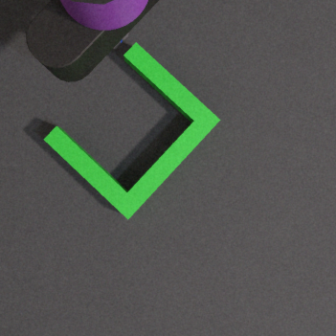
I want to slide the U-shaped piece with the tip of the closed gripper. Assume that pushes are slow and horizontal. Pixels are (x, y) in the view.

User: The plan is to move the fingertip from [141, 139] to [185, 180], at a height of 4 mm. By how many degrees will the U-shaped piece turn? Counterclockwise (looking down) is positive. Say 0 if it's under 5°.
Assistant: 0
